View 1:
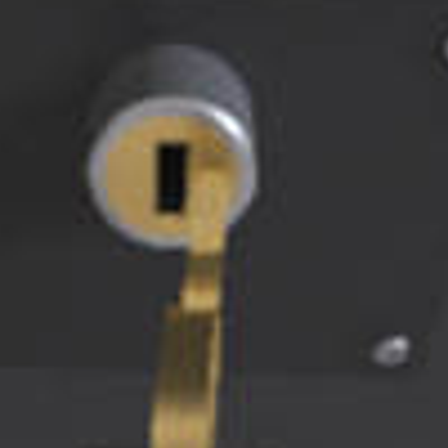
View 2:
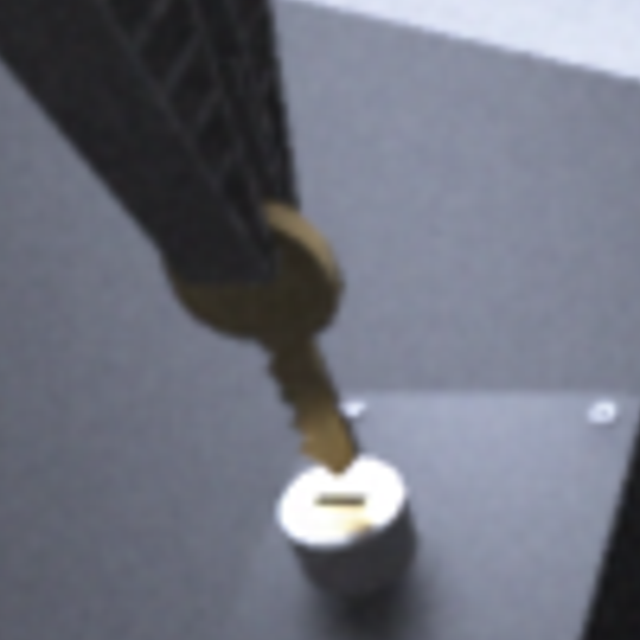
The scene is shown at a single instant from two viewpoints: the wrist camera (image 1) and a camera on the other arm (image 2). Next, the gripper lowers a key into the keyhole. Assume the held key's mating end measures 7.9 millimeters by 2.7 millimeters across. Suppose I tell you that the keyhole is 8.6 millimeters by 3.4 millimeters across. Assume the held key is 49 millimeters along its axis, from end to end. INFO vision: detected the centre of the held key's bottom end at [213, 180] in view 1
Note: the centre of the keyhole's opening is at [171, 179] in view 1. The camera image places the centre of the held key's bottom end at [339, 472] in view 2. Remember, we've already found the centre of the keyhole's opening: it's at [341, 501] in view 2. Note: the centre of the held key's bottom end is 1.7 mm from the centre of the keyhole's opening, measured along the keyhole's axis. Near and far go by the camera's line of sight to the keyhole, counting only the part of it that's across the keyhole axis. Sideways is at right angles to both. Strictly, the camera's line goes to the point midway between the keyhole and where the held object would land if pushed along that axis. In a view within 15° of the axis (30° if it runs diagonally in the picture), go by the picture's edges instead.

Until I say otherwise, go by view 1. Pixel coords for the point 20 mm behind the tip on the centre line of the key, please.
[200, 308]

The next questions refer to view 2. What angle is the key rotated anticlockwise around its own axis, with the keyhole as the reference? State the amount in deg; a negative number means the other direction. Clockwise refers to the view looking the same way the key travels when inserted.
+2

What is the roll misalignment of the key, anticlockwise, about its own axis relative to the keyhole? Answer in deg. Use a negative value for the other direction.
+2

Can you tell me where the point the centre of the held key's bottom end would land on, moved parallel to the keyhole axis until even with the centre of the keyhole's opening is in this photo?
[342, 480]

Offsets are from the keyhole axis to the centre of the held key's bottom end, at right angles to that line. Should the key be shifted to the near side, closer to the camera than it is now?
Yes

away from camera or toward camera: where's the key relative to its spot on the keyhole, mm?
away from camera, 4.3 mm

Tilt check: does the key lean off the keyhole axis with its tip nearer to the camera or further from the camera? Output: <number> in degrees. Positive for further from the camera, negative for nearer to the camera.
+4

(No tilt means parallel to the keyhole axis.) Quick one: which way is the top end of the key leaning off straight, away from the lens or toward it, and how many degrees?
Toward the lens, 4°

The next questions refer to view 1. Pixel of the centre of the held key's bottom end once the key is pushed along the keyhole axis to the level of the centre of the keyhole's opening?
[213, 170]

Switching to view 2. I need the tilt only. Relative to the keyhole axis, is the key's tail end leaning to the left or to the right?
left

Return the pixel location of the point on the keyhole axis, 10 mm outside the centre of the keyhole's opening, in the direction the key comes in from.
[322, 449]

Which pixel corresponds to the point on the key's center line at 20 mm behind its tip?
[296, 373]

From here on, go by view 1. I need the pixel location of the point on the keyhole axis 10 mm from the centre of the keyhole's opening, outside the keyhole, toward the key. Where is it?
[171, 239]

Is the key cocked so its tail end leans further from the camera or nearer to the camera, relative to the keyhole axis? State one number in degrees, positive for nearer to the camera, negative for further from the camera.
0
